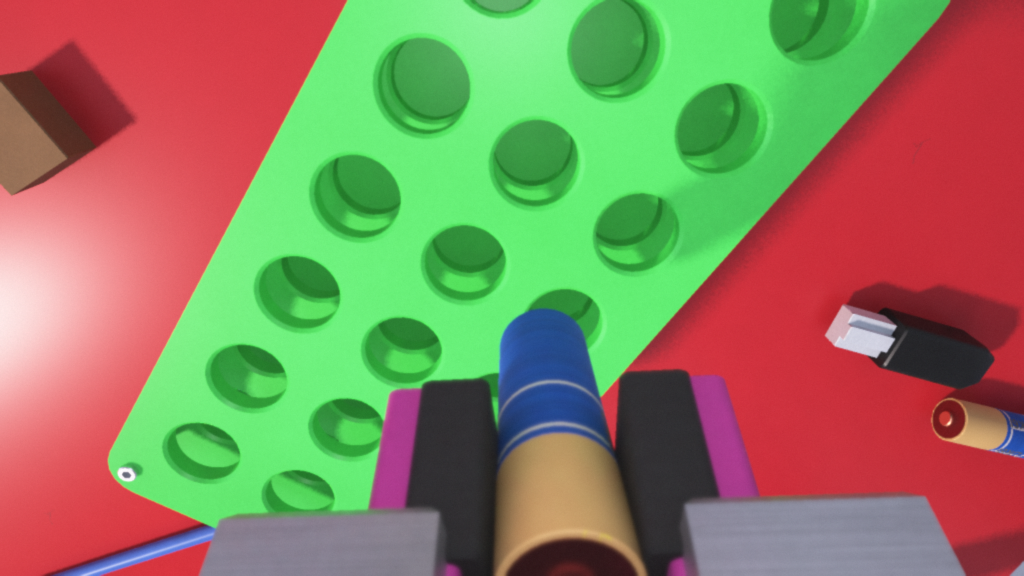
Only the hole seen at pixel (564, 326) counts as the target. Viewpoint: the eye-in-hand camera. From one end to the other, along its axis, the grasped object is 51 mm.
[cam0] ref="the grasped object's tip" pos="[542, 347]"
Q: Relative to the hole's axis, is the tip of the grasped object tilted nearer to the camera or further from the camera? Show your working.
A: If it were straight, the grasped object would be seen about 31° from end-on
It's seen about 27° from end-on
Its back end leans 31 - 27 = 4° nearer to the camera, so its tip points further from the camera
=> further
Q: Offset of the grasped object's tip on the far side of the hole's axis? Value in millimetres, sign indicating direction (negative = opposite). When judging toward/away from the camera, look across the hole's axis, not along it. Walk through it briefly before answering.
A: Tip at [542, 347], hole at [564, 326]
Gap along the axis ≈ 21.5 mm
Pushed straight in, it lands at [536, 291]
Its miss has a component of 38.1 px nearer to the camera
Scale that way ≈ 4.45 px/mm
Offset = 38.1 / 4.45 = 8.6 mm
=> -8.6
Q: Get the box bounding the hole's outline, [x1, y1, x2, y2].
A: [524, 290, 603, 359]
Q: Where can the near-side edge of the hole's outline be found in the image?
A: [558, 291]
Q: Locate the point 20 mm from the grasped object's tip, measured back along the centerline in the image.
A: [550, 413]
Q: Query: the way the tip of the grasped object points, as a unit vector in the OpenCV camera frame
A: [-0.01, -0.36, 0.93]
